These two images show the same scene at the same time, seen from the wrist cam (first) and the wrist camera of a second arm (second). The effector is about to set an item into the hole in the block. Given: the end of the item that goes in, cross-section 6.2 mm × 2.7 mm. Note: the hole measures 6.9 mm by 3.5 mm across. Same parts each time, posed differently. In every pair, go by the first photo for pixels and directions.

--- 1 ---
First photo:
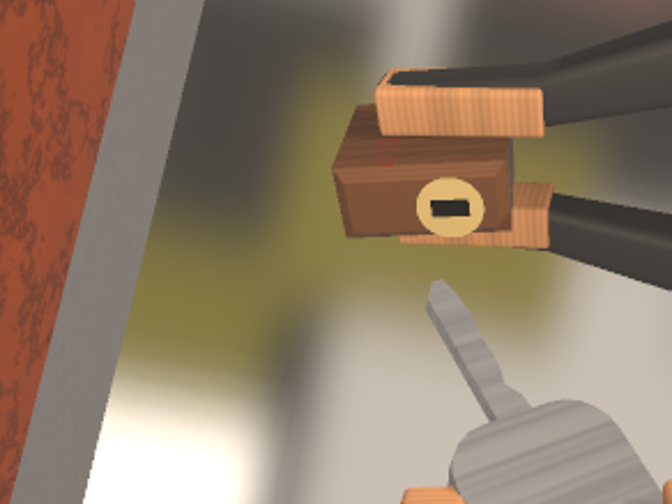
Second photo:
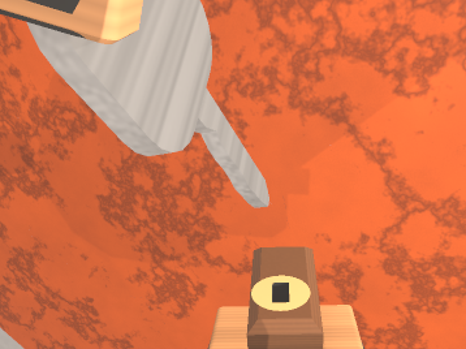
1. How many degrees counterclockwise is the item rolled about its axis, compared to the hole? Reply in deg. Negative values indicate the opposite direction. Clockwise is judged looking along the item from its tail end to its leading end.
-13.1

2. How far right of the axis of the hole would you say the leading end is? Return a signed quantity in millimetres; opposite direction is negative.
-0.3

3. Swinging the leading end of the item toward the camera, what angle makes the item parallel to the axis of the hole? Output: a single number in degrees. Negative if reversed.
-13.9
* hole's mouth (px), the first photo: (450, 208)
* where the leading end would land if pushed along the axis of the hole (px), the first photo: (446, 223)

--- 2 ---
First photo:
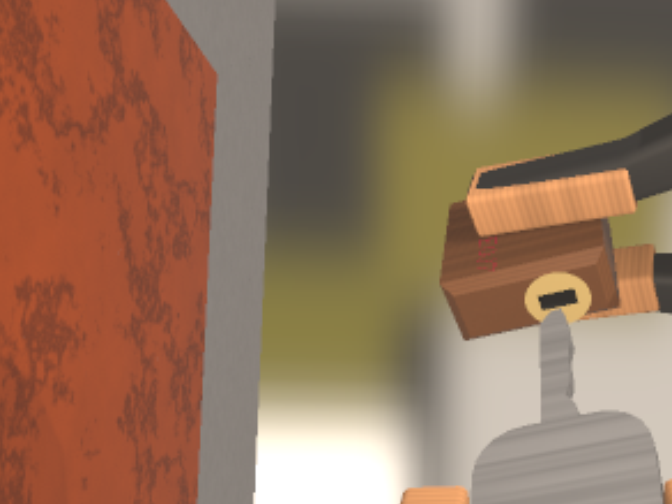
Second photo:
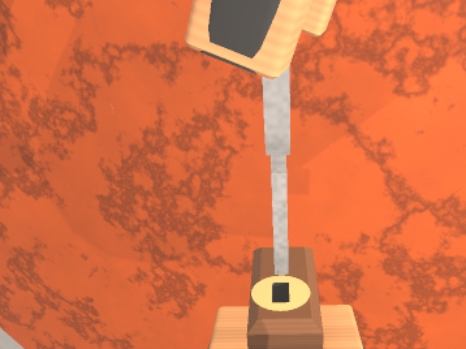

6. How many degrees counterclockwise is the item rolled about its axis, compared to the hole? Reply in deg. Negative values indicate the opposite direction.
0.0

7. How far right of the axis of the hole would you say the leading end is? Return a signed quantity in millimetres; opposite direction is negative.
-0.1

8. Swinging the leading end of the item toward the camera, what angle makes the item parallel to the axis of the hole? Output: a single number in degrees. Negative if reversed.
-0.1
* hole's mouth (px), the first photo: (558, 299)
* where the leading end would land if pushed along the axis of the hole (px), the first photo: (557, 298)

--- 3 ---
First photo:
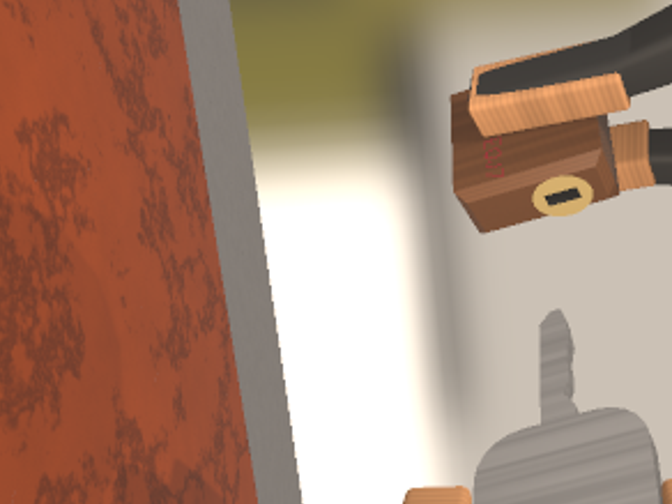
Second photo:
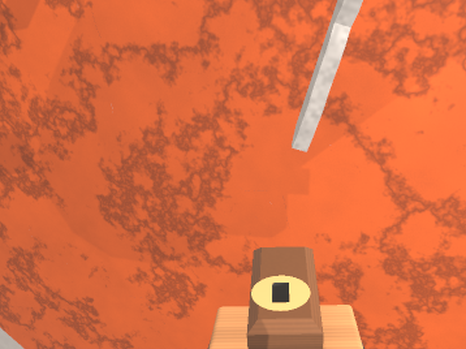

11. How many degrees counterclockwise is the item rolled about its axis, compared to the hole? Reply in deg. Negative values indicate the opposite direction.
+1.5

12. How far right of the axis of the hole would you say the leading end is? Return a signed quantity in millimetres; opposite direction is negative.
-3.4

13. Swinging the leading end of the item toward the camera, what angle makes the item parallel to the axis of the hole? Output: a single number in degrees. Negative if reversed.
+18.3
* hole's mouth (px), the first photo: (562, 196)
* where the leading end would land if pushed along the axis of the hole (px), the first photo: (544, 187)
